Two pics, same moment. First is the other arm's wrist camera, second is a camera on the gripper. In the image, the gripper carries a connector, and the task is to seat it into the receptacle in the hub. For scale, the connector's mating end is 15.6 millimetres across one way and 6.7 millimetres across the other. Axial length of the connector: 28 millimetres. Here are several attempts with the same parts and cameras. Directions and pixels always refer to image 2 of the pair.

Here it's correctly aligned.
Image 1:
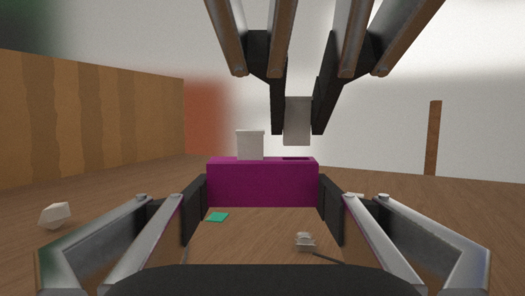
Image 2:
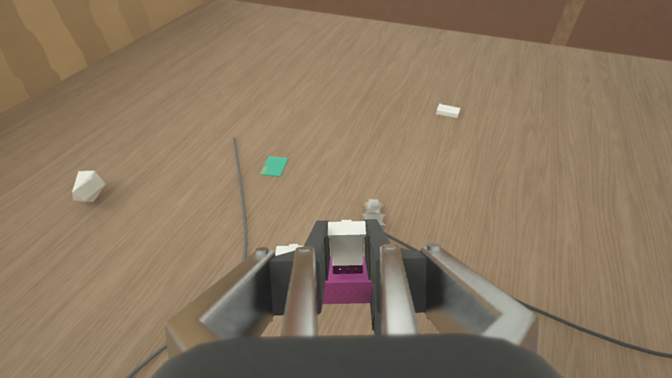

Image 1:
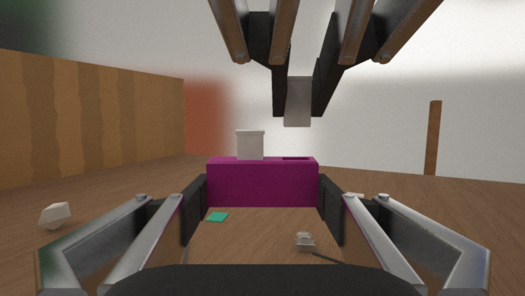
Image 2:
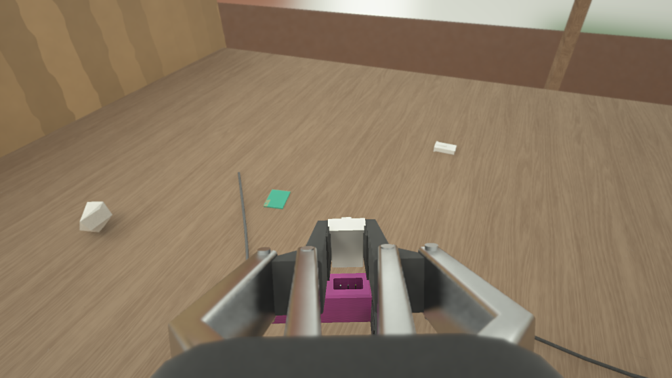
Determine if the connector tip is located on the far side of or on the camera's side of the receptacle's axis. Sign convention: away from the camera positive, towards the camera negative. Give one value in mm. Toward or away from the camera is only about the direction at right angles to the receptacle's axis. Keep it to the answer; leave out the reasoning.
0.0
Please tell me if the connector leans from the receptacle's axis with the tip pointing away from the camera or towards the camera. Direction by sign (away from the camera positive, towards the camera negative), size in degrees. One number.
0
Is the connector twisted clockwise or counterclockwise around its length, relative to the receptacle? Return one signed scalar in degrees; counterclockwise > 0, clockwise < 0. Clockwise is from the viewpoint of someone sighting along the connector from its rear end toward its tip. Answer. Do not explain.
0
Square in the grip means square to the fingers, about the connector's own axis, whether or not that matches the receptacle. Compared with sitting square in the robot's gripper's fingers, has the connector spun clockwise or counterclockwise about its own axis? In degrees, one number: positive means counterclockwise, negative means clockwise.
0
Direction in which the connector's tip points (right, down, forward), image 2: [0.03, 0.74, 0.67]

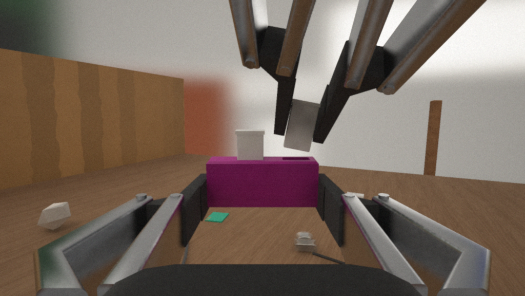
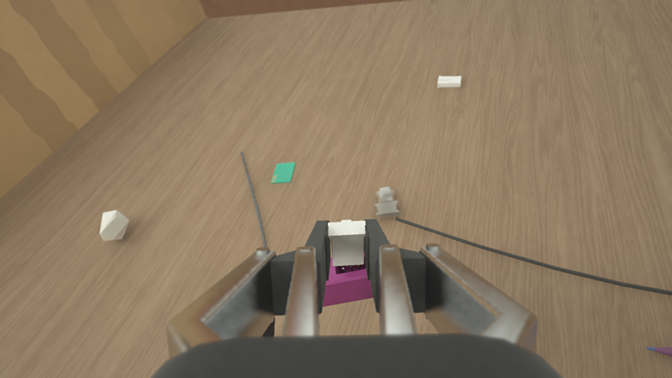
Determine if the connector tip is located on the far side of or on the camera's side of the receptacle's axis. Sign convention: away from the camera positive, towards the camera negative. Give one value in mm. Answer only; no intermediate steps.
0.2
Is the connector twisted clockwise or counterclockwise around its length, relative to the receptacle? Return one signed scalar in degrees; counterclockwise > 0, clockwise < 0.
-3
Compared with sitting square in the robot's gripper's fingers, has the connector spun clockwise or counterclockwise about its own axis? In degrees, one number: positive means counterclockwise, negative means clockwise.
2
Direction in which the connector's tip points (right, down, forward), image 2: [0.04, 0.65, 0.76]

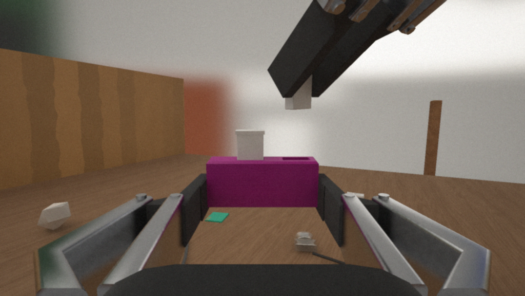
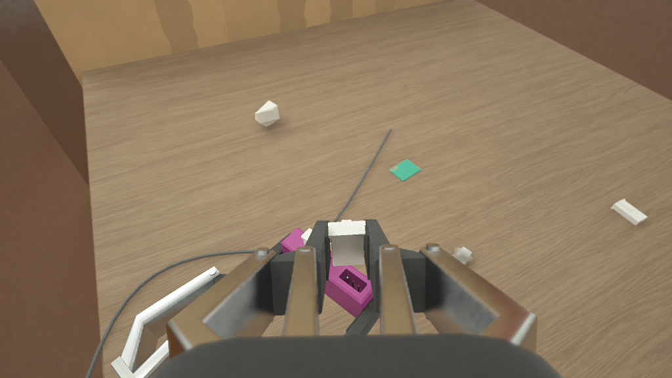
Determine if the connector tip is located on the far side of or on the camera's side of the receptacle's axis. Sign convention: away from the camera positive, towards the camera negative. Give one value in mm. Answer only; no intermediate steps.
-3.4
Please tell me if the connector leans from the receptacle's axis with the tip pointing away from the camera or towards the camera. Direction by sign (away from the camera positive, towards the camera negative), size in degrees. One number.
0
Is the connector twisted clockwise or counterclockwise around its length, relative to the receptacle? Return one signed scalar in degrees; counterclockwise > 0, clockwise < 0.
42
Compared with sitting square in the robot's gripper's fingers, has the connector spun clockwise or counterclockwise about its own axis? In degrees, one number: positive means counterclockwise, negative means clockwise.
2
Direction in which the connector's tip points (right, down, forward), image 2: [0.04, 0.65, 0.76]

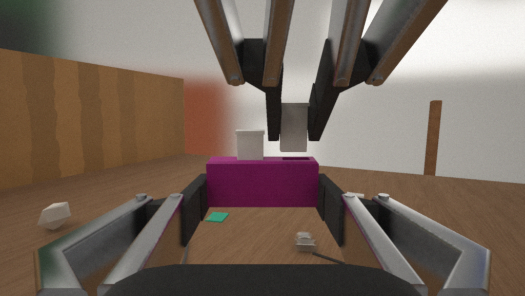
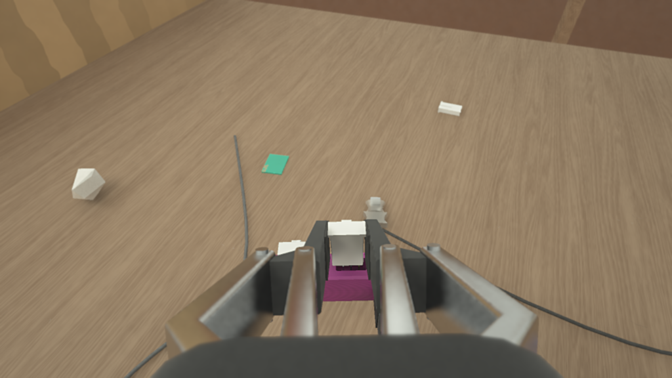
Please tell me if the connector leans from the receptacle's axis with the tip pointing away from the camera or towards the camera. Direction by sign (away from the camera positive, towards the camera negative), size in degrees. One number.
0
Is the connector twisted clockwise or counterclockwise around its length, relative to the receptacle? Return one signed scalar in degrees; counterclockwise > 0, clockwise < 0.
0
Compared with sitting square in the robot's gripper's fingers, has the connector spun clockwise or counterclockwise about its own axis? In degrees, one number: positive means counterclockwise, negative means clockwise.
0
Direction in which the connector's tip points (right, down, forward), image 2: [0.04, 0.65, 0.76]
